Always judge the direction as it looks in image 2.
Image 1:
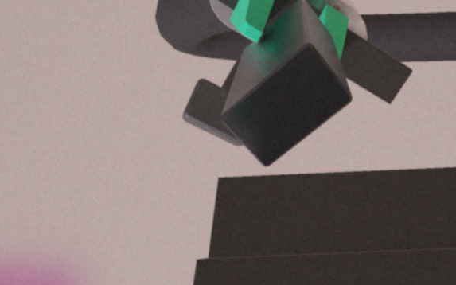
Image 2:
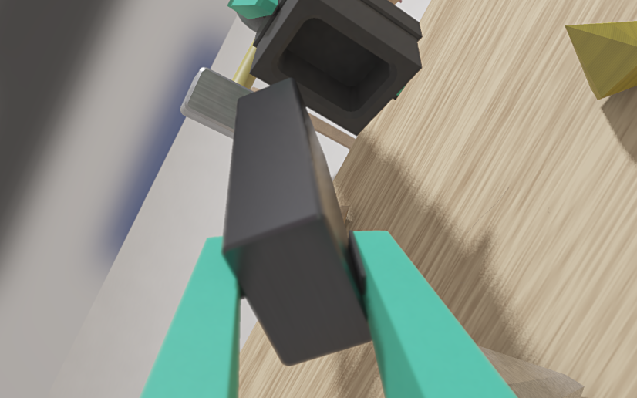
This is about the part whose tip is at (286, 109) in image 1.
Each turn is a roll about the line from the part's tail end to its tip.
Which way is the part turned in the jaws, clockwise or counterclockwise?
Counterclockwise

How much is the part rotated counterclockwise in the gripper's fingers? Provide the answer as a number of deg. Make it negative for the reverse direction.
+21
